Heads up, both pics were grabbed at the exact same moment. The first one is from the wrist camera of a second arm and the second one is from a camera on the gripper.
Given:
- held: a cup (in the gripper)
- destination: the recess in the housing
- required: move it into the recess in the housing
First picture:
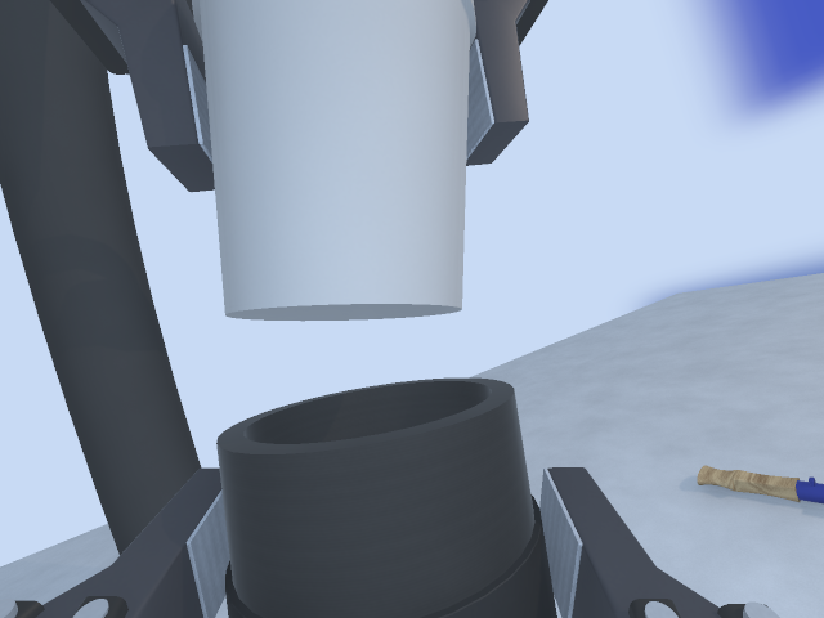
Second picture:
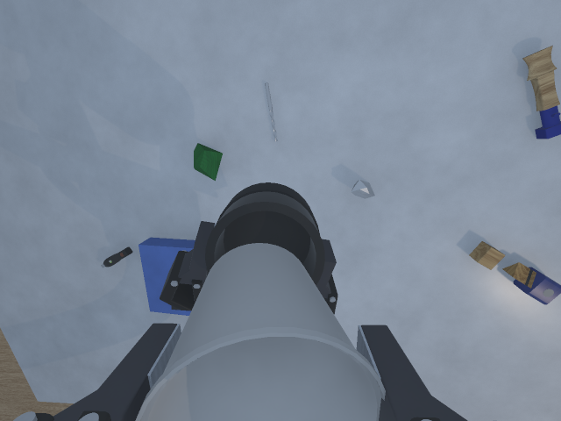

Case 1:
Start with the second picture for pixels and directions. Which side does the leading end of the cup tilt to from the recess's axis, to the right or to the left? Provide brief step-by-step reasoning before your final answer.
Leading end at (258, 291)
50 mm back along its center line: (263, 376)
If it were straight, that would be at (246, 377)
The difference has a component of 16.7 px to the right
At about 3.0 px/mm, that's 16.7 / 3.0 = 5.6 mm
Its rear end leans asin(5.6 / 50) = 6° that way, so its leading end points to the left
Answer: Left
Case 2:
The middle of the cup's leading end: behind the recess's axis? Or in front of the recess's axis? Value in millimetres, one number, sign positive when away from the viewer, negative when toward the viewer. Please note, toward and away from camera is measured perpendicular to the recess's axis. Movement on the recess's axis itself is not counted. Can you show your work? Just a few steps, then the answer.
The second picture: leading end at (258, 291), recess at (265, 259)
The first picture: leading end at (349, 314), recess at (372, 404)
Let g be the gap along the axis, d the offset away from the second picture's camera, and s the offset to the right in the second picture
s ≈ -2.0 mm
In the second picture it looks 16.4 mm out along the axis: 0.45 g + 0.9 d + 0.01 s = 16.4
In the first picture it looks 21.9 mm out along the axis: 0.98 g - 0.17 d - 0.01 s = 21.9
Solving: g = 23.5 mm, d = 6.5 mm
Answer: 6.5
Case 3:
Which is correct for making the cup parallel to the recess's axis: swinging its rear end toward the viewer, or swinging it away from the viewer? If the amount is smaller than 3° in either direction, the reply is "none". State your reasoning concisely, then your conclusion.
Leading end at (258, 291)
50 mm back along its center line: (263, 376)
If it were straight, that would be at (246, 377)
The difference has a component of 1.7 px toward the viewer
At about 2.38 px/mm, that's 1.7 / 2.38 = 0.7 mm
Its rear end leans asin(0.7 / 50) = 1° that way, so its leading end points away from the viewer
Answer: none
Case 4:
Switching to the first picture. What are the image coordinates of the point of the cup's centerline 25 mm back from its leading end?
(347, 213)
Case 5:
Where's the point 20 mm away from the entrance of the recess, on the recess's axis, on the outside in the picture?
(361, 327)
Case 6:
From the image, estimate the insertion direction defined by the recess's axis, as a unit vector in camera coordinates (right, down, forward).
[0.15, 0.99, -0.05]
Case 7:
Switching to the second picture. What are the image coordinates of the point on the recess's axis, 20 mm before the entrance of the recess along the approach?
(263, 277)
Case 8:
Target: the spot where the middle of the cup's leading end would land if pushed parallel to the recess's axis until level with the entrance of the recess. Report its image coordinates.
(260, 269)
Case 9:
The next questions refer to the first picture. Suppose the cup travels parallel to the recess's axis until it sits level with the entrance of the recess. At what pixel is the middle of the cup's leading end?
(362, 411)
